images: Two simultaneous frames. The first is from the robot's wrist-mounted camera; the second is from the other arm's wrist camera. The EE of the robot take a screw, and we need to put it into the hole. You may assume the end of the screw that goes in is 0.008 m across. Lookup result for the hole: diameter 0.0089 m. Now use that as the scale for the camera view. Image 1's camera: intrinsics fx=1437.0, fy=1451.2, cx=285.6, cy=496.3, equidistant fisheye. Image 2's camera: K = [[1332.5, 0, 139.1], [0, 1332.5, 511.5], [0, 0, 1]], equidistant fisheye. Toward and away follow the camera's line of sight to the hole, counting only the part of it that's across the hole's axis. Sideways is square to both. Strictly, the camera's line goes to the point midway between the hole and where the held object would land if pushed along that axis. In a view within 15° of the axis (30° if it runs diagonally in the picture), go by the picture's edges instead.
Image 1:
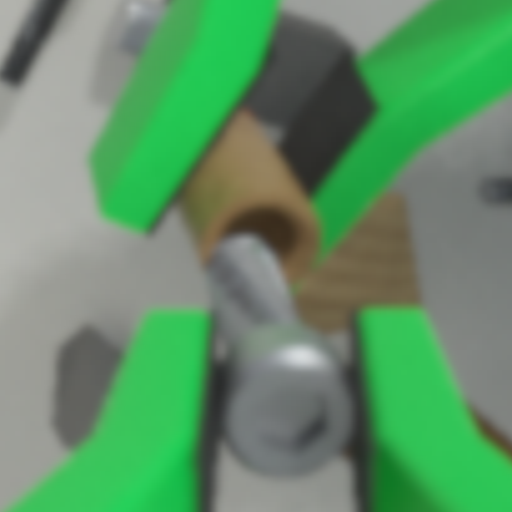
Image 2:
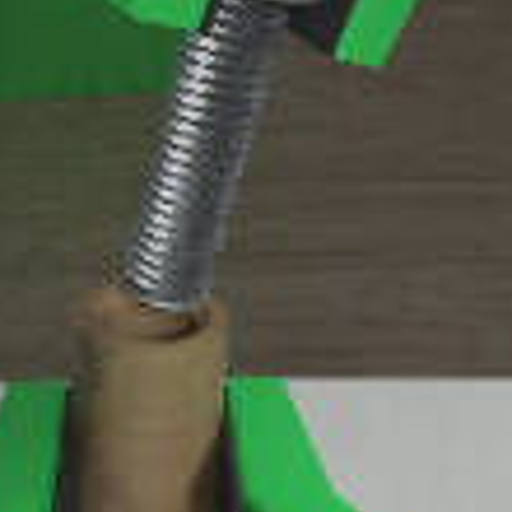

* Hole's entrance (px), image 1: (261, 247)
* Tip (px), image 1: (239, 270)
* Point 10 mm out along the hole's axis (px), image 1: (286, 294)
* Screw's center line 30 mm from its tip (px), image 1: (278, 384)
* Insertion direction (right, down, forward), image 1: [-0.28, -0.62, 0.74]
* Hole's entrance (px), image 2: (149, 313)
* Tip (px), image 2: (163, 289)
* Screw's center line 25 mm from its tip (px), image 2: (233, 35)
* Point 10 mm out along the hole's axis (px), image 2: (151, 209)
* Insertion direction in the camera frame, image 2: [-0.01, 0.82, 0.58]
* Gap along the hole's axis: 1 mm
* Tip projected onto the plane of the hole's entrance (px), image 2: (163, 298)
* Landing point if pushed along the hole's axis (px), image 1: (237, 266)
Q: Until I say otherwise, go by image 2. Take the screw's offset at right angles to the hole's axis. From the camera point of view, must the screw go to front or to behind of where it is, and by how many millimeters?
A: To front, 3 mm
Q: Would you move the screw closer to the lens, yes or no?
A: Yes
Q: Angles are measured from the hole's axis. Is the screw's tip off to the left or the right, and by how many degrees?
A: The left, 12.0°
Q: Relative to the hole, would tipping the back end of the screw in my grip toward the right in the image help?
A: No
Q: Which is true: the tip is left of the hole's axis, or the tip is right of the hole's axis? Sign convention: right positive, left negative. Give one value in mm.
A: 1
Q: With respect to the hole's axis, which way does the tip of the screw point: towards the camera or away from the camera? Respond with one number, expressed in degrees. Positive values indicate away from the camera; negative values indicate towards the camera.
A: 4.7
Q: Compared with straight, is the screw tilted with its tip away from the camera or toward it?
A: It's tilted with its tip away from the camera.
